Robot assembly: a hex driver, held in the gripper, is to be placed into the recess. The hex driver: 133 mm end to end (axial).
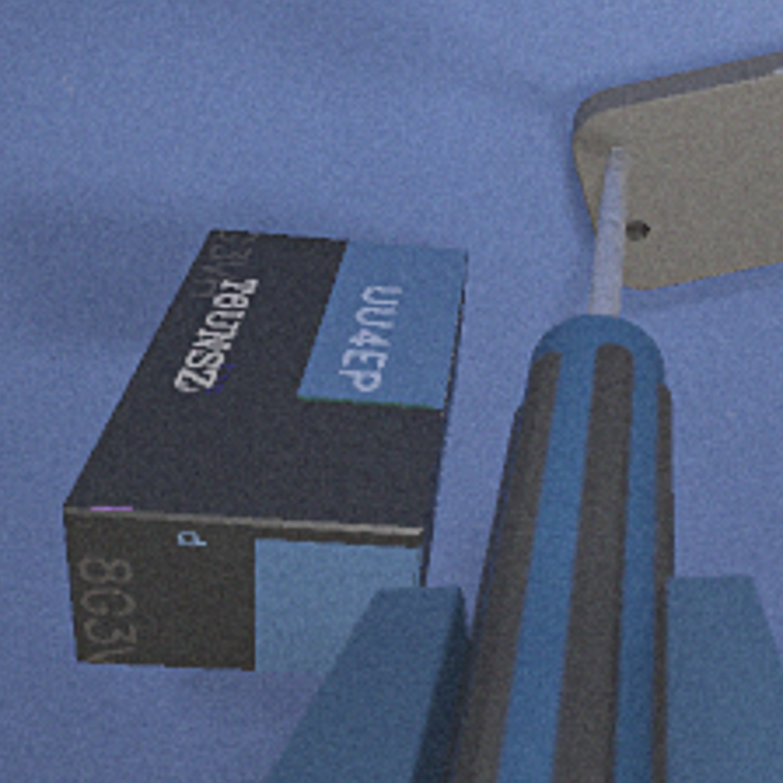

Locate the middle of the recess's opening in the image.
(636, 231)
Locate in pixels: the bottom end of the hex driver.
(618, 155)
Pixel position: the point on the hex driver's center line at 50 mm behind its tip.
(603, 308)
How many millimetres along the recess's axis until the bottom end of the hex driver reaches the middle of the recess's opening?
1.4 mm
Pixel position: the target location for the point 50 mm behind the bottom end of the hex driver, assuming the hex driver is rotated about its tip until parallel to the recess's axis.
(628, 338)
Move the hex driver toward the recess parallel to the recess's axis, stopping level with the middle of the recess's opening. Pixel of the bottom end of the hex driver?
(618, 151)
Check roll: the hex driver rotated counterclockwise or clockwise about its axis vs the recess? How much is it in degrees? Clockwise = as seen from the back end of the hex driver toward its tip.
Can't tell exactly from this view: somewhere between 40° clockwise and 1° counterclockwise. I'd look again from closer, or from another side.
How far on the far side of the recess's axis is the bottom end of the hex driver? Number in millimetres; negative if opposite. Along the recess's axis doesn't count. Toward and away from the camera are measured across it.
-16.5
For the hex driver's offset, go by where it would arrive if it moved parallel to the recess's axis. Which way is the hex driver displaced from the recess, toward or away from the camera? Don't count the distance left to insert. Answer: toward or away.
toward
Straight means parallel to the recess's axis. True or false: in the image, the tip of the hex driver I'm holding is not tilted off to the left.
True
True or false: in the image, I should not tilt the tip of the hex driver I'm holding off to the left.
False
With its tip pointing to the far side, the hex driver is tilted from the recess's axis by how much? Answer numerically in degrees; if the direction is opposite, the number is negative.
+5
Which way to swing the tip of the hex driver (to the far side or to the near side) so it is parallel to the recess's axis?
near side
